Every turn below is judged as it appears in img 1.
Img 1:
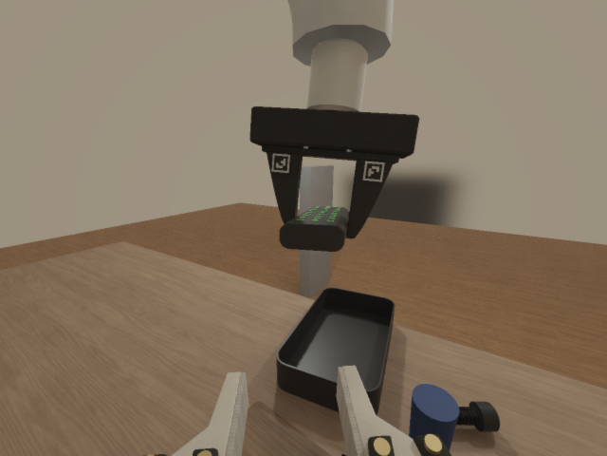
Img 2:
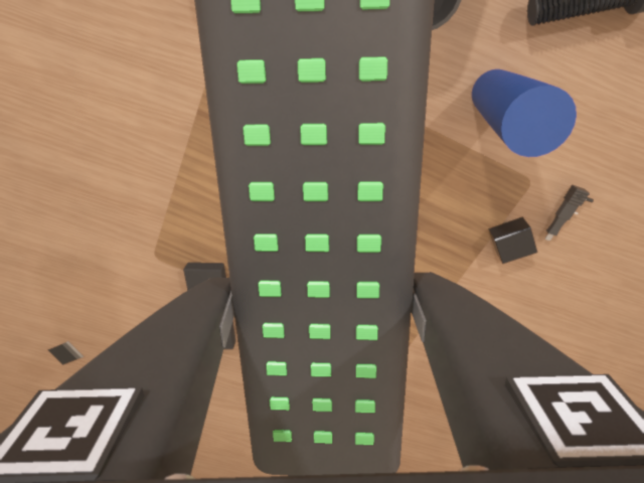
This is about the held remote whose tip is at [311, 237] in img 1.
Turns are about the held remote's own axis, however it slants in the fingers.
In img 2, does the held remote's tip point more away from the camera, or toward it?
away
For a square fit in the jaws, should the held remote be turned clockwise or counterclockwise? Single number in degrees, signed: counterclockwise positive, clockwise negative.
-5
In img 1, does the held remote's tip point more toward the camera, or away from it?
toward
